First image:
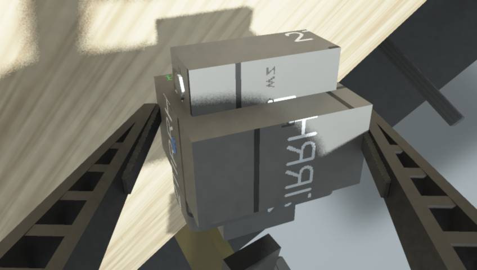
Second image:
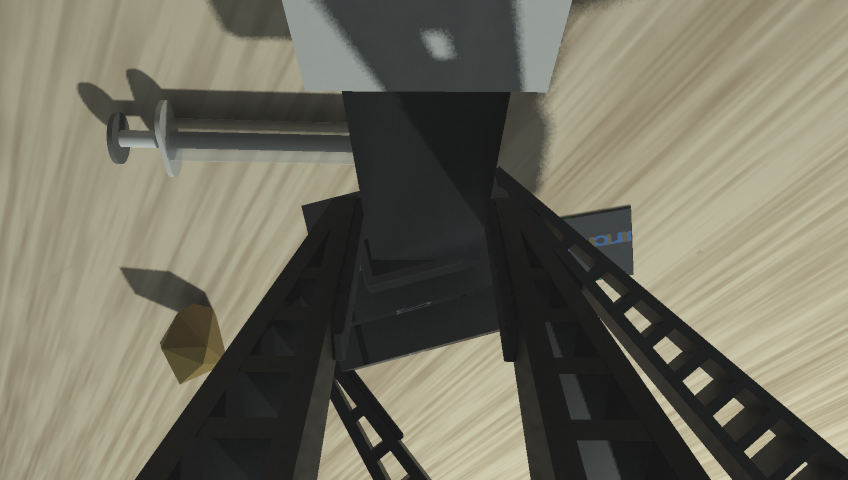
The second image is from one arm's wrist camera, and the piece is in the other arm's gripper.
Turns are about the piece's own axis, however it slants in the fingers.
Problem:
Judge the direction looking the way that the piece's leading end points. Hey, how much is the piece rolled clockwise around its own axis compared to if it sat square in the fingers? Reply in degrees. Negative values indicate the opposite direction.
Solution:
-24
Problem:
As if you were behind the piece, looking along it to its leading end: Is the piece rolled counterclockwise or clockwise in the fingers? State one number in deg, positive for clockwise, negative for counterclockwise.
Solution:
-24
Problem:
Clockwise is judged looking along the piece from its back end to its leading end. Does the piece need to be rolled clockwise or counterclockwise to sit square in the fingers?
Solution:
clockwise
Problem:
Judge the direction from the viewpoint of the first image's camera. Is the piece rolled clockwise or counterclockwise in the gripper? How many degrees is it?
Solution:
counterclockwise, 24°
